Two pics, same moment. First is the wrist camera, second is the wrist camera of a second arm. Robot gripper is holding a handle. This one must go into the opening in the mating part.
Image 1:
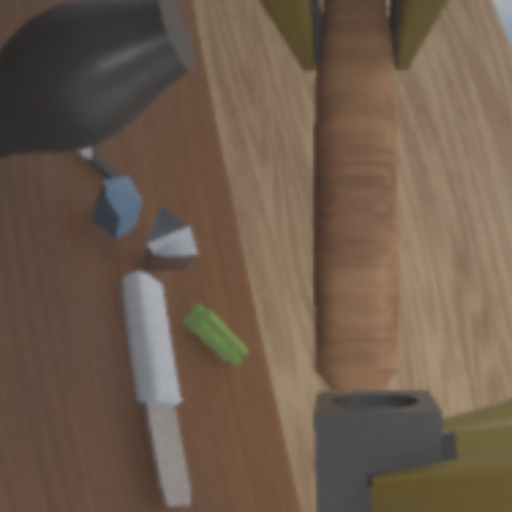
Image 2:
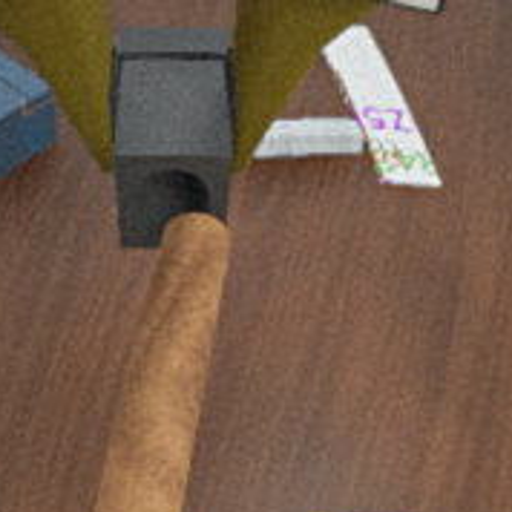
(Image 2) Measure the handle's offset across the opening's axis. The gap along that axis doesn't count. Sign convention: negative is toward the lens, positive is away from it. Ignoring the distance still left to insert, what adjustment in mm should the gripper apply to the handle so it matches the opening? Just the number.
-4
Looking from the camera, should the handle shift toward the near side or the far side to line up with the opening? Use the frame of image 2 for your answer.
Near side
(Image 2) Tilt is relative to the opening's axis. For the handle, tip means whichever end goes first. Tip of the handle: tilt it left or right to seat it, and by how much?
Left by 10°
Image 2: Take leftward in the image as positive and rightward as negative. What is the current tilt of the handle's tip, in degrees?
-10°
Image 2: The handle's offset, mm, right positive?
5 mm
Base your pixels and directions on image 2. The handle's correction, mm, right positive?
-5 mm
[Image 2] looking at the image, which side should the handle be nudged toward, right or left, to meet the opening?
left
